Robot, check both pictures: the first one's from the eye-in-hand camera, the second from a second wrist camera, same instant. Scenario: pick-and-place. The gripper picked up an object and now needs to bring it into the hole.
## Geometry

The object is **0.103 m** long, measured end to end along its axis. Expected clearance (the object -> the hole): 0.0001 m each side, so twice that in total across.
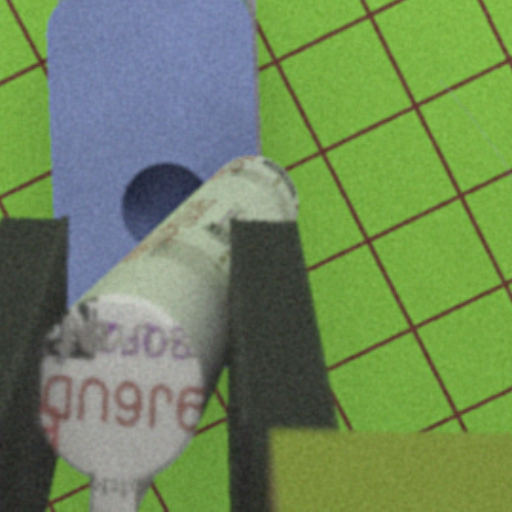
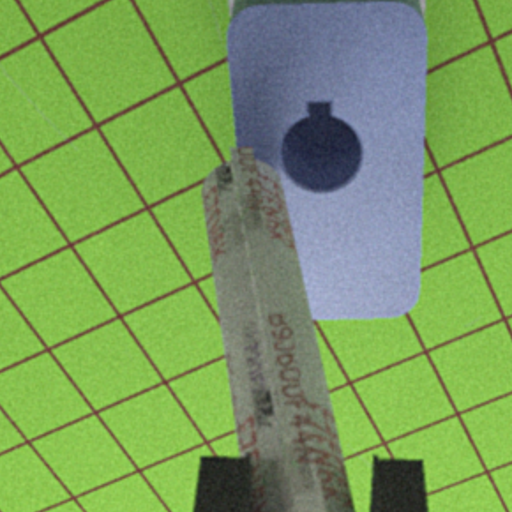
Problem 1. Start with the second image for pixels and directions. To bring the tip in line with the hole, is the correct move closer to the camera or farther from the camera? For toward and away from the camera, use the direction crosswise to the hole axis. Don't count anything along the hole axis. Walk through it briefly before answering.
The second image: tip at (242, 190), hole at (321, 154)
The first image: tip at (253, 202), hole at (166, 209)
Let g be the gap along the axis, d the offset away from the second image's camera, and s the offset to the right in the second image
s ≈ -15.8 mm
In the second image it looks 7.5 mm out along the axis: 0.42 g + 0.9 d + 0.07 s = 7.5
In the first image it looks -2.6 mm out along the axis: 0.35 g - 0.94 d + 0.01 s = -2.6
Solving: g = 8.3 mm, d = 5.7 mm
=> closer
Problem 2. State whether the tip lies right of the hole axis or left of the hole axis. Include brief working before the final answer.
Tip at (242, 190), hole at (321, 154)
Gap along the axis ≈ 8.4 mm
Pushed straight in, it lands at (244, 172)
Its miss has a component of 75.3 px left
Scale that way ≈ 4.76 px/mm
Offset = 75.3 / 4.76 = 15.8 mm
=> left
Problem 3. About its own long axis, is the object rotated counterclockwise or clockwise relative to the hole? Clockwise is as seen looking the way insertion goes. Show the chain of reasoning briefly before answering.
Across its tip, its midline runs from (204, 193) to (279, 188)
Matched to the hole, that would run from (204, 194) to (279, 186)
So it's rolled about 3° clockwise
=> clockwise
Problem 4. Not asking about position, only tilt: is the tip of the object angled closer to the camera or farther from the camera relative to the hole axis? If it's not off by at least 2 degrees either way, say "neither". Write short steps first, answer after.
Tip at (242, 190)
50 mm back along its center line: (274, 367)
If it were straight, that would be at (223, 328)
The difference has a component of 40.3 px farther from the camera
At about 4.72 px/mm, that's 40.3 / 4.72 = 8.5 mm
Its rear end leans asin(8.5 / 50) = 10° that way, so its tip points closer to the camera
=> closer
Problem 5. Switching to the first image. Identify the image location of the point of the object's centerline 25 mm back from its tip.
(233, 229)
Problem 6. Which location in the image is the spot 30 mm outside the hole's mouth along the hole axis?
(159, 277)
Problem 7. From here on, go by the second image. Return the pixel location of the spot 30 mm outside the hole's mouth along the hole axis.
(320, 224)
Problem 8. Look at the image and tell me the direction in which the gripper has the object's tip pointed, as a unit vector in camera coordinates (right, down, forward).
[-0.18, -0.76, 0.62]
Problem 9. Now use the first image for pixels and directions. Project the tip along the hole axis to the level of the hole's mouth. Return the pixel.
(251, 186)
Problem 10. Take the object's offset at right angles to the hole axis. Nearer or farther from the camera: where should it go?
farther
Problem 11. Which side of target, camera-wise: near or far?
Near.
